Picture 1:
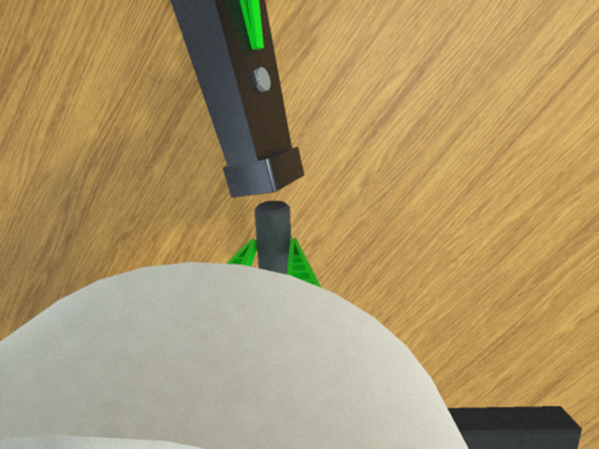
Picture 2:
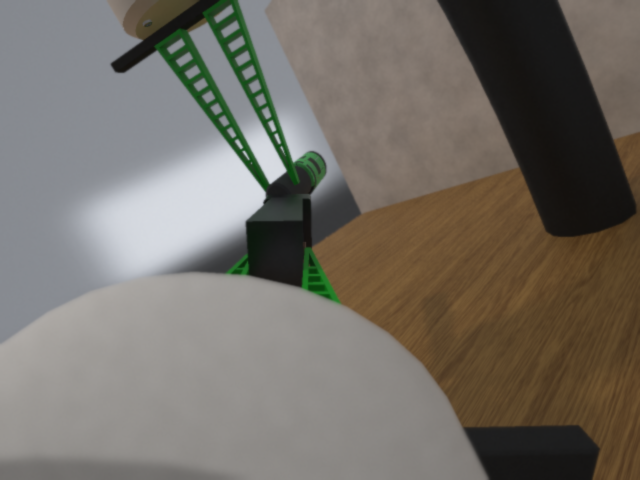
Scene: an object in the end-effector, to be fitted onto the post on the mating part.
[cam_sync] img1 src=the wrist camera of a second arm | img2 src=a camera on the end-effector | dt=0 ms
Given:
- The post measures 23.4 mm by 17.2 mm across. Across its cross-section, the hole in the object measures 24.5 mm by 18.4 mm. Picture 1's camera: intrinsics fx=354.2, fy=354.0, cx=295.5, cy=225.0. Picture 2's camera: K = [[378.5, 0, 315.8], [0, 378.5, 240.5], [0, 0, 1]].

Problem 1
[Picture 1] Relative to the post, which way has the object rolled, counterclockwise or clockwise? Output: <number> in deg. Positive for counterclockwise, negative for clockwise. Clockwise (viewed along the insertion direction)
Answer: -26

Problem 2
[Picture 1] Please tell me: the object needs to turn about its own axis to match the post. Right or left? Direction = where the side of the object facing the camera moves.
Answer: right

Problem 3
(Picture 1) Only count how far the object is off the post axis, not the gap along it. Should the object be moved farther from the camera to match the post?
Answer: No

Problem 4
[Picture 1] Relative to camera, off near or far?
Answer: Far

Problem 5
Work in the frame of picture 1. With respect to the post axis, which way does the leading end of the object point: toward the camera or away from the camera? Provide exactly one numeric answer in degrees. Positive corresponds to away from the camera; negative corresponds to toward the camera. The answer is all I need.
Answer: -1

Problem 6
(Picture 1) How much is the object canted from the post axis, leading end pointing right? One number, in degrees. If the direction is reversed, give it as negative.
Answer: +11

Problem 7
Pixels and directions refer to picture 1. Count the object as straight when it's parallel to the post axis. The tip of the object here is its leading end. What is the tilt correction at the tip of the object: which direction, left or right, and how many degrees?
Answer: Left, 11°

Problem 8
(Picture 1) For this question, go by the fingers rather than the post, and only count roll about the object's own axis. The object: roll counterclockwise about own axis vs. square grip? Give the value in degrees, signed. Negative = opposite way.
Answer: 0

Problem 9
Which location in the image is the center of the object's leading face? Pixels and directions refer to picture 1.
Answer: (269, 186)

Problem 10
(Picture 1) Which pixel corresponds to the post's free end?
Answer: (272, 205)

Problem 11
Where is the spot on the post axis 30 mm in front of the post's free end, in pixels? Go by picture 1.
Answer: (268, 141)

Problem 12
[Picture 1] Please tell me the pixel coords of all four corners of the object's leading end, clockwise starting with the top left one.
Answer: (229, 198), (263, 181), (306, 174), (276, 192)

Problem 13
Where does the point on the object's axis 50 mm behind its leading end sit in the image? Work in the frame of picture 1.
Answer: (242, 83)

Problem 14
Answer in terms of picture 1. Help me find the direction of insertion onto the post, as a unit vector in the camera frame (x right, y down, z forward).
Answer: [0.03, 0.95, 0.30]

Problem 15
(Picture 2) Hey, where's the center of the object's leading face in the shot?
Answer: (289, 221)

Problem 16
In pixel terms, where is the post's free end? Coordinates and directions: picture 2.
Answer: (279, 200)

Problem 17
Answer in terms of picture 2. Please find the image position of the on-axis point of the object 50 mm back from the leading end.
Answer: (283, 244)

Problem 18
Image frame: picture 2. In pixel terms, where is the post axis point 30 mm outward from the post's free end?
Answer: (265, 214)

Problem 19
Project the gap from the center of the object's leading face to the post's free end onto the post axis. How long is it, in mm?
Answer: 6.9 mm

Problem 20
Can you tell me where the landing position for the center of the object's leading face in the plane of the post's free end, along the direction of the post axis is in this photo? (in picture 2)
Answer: (292, 217)

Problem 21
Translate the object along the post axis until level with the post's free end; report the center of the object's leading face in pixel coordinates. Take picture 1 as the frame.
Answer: (270, 199)

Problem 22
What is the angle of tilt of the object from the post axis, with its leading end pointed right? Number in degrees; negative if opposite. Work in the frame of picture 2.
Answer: -10
